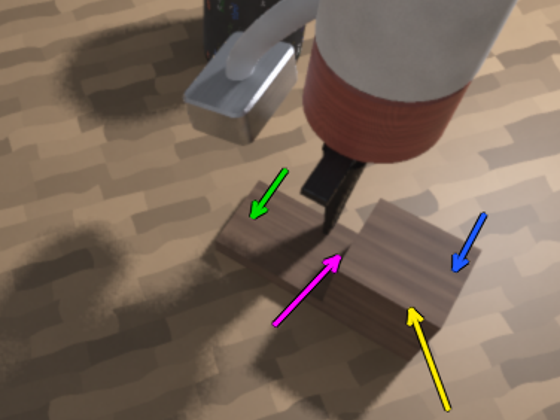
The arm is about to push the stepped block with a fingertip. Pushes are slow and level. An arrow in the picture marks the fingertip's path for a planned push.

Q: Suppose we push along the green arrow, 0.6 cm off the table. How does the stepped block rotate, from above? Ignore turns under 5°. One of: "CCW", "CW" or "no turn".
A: CCW
